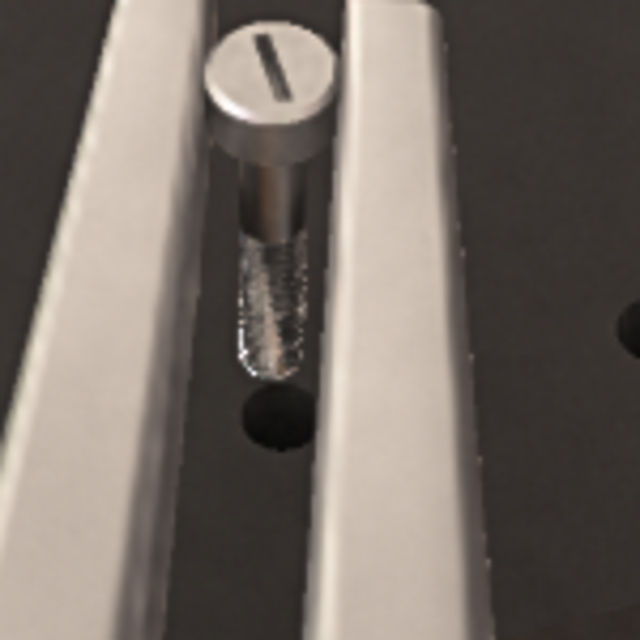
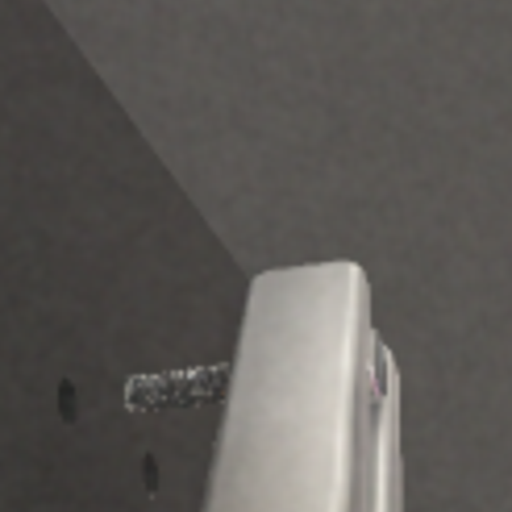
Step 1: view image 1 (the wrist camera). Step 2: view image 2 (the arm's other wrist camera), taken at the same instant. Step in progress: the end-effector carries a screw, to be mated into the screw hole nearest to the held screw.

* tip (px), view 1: (272, 355)
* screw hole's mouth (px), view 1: (281, 416)
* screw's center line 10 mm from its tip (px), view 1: (272, 218)
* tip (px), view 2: (130, 394)
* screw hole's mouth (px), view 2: (67, 402)
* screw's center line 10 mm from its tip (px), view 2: (253, 379)
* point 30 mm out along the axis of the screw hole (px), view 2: (440, 355)
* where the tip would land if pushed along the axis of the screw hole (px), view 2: (65, 403)
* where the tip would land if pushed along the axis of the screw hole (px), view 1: (271, 423)
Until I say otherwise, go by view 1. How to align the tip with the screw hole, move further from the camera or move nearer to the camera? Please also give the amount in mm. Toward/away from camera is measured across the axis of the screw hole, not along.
0.4 mm further
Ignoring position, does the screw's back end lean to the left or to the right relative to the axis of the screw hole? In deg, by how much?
0 deg
